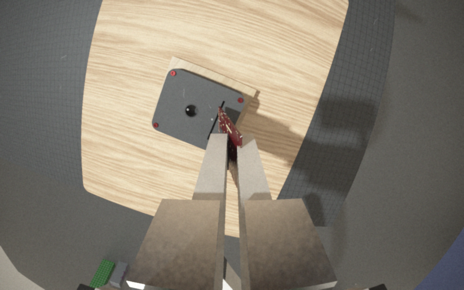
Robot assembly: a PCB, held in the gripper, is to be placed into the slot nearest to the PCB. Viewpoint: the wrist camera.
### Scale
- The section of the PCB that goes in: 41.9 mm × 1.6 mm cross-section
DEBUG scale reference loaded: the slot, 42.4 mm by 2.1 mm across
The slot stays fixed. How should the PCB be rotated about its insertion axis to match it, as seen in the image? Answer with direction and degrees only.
clockwise 23 degrees
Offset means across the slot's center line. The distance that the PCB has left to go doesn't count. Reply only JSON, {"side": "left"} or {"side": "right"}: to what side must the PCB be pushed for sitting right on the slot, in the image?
{"side": "left"}
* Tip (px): [219, 127]
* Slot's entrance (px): [215, 120]
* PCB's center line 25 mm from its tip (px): [225, 138]
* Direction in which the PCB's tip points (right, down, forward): [-0.24, -0.42, 0.87]
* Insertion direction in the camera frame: [0.00, -0.36, 0.93]
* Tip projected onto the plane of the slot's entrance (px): [220, 125]
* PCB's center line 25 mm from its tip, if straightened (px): [217, 136]
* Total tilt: 15 degrees
